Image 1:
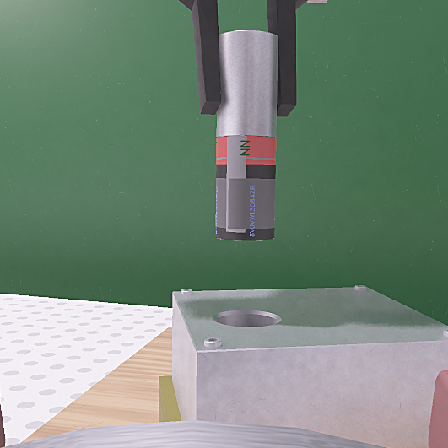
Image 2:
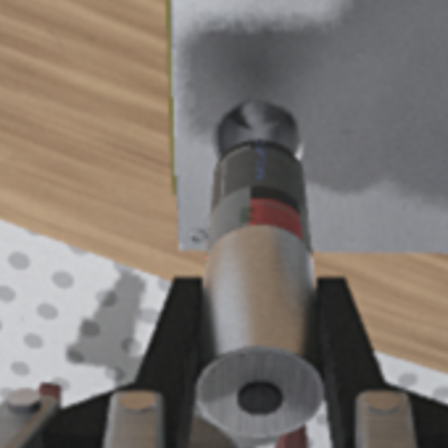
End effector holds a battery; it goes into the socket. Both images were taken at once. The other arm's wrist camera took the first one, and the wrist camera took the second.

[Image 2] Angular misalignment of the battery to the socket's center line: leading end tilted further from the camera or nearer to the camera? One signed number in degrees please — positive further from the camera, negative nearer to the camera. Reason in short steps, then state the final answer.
If it were straight, the battery would be seen about 30° from end-on
It's seen about 30° from end-on
Its rear end leans 30 - 30 = 0°
Answer: 0
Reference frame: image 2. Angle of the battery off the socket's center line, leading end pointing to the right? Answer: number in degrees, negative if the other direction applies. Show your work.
Leading end at (258, 179)
50 mm back along its center line: (259, 317)
If it were straight, that would be at (259, 319)
The difference has a component of 0.5 px to the right
At about 5.57 px/mm, that's 0.5 / 5.57 = 0.1 mm
Its rear end leans asin(0.1 / 50) = 0° that way
Answer: 0
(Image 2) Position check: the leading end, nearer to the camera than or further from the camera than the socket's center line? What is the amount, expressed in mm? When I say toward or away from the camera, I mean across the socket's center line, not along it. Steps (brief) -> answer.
Image 2: leading end at (258, 179), socket at (258, 141)
Image 1: leading end at (245, 238), socket at (246, 318)
Let g be the gap along the axis, d the offset away from image 2's camera, and s the offset to the right in image 2
s ≈ 0.1 mm
In image 2 it looks 8.7 mm out along the axis: 0.47 g + 0.88 d = 8.7
In image 1 it looks 28.1 mm out along the axis: 0.97 g - 0.24 d + 0.06 s = 28.1
Solving: g = 27.7 mm, d = -4.9 mm
Answer: 4.9 mm nearer
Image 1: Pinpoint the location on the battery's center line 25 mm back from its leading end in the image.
(246, 167)
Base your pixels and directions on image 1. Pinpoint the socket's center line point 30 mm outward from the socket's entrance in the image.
(247, 233)
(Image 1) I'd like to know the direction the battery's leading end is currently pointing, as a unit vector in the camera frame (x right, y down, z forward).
[-0.01, 1.00, 0.08]
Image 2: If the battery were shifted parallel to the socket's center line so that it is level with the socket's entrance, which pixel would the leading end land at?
(258, 125)
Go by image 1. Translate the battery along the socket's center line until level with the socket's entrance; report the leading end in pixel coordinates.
(243, 314)
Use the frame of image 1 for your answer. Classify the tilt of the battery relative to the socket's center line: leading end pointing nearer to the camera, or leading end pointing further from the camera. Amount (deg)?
1 deg nearer
